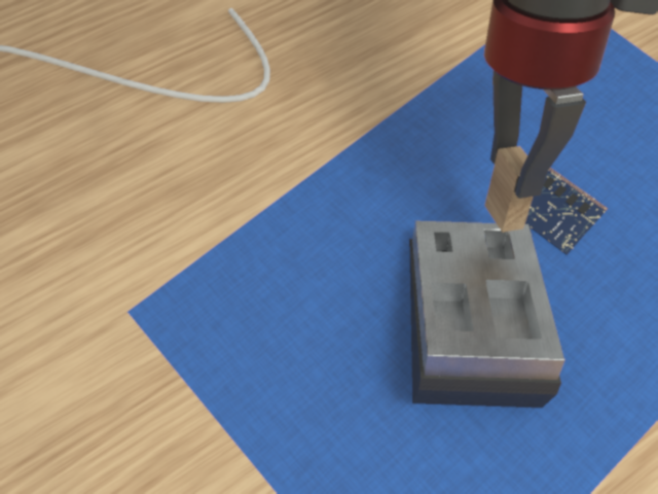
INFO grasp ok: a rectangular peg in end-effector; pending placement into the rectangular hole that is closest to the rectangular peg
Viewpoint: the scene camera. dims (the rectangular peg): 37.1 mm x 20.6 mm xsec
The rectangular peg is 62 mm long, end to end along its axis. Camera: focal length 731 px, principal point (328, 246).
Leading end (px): (503, 217)
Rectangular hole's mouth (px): (499, 243)
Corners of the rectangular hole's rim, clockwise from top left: (484, 229), (507, 230), (514, 258), (490, 257)
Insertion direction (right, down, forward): [-0.02, 0.73, 0.68]
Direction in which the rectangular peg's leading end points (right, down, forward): [-0.04, 0.73, 0.68]
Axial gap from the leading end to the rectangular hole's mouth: 26.4 mm
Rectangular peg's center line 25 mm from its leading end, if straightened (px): (508, 195)
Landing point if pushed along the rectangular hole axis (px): (497, 240)
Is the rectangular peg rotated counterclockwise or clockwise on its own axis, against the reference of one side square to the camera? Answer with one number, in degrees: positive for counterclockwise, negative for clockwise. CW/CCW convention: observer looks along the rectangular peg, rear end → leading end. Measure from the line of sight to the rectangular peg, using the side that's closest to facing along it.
+34
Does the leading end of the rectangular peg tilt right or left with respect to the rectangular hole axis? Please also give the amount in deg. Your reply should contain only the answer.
1° left
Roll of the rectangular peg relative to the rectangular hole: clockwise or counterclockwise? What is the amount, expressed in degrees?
17° counterclockwise
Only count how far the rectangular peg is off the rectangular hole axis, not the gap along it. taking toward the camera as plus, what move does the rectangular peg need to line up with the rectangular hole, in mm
+4.5 mm
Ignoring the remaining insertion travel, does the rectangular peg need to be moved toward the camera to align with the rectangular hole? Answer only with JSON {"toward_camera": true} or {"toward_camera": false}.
{"toward_camera": true}
